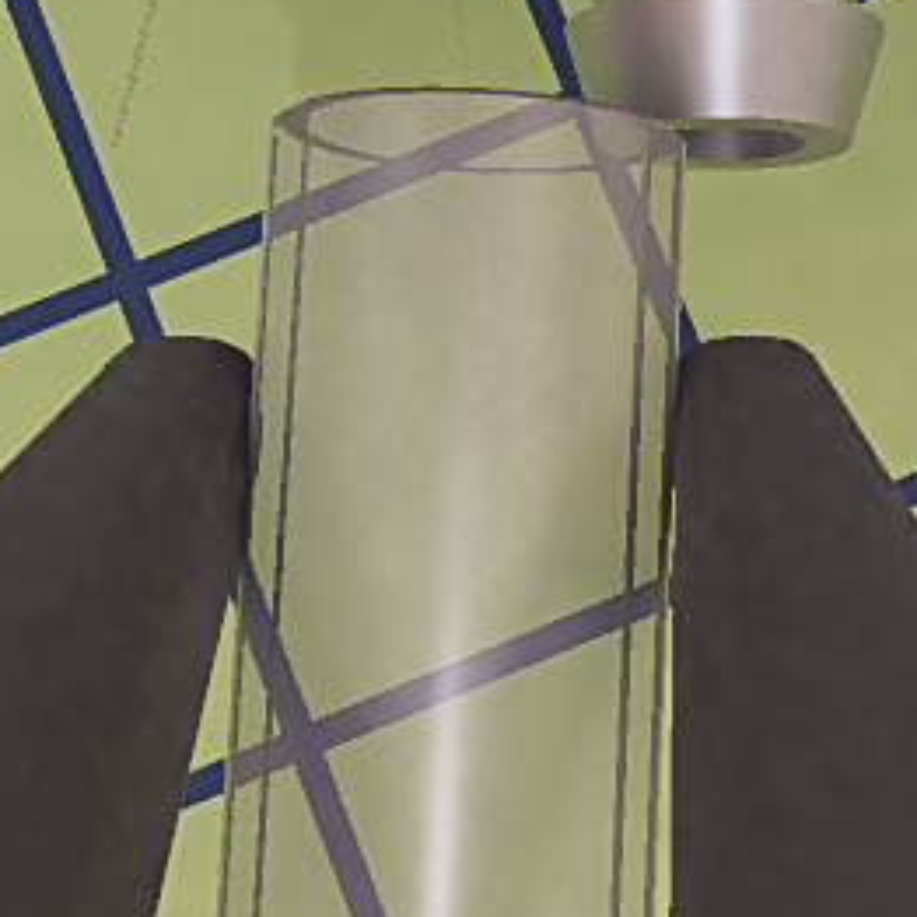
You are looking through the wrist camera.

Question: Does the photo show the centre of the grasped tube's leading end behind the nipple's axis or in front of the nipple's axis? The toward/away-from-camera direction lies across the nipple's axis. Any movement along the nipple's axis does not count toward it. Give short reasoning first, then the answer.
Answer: Leading end at (478, 132), nipple at (725, 144)
Gap along the axis ≈ 0.8 mm
Pushed straight on, it lands at (478, 115)
Its miss has a component of 28.0 px toward the viewer
Scale that way ≈ 4.78 px/mm
Offset = 28.0 / 4.78 = 5.9 mm
=> In front
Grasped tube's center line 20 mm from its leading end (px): (454, 591)
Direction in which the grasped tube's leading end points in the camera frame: [0.04, -0.97, 0.23]
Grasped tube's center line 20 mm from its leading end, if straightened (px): (472, 592)
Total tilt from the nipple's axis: 2°
